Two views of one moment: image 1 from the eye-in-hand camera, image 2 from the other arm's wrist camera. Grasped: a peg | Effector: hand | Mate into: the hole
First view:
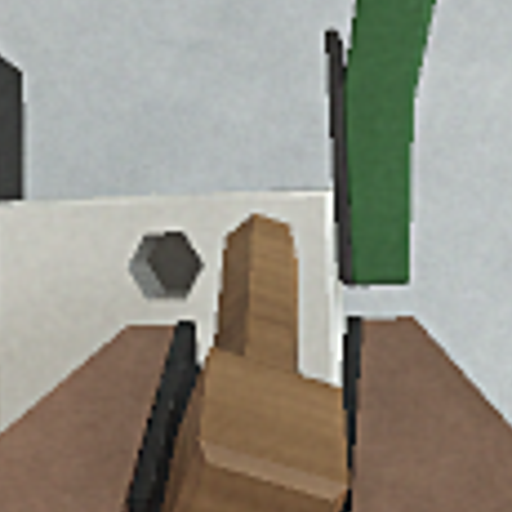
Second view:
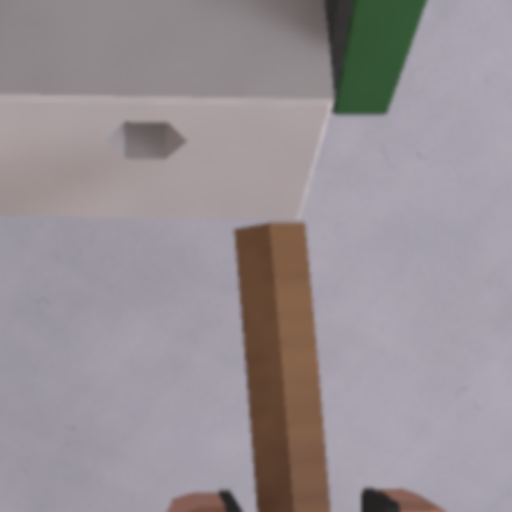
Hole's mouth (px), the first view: [165, 266]
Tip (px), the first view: [261, 248]
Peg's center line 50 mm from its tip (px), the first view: [251, 478]
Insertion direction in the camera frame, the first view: [0.07, 0.04, 1.00]
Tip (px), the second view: [269, 228]
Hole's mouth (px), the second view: [145, 140]
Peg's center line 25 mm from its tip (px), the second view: [290, 478]
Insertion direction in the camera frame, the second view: [0.00, -0.83, 0.56]
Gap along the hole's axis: 11.4 mm
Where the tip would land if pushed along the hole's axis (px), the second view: [264, 131]
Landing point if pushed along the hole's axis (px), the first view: [272, 242]
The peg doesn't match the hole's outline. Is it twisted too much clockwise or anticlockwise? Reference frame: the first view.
clockwise
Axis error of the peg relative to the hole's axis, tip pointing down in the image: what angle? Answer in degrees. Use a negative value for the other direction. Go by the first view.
-17.3
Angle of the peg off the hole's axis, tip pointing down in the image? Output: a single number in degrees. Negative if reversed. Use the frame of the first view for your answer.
-17.3
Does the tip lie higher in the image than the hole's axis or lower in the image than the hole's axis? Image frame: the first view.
Higher
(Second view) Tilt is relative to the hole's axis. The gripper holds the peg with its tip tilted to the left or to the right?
The tip is tilted to the left.
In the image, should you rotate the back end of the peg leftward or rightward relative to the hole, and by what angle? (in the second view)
Leftward, 3.2°
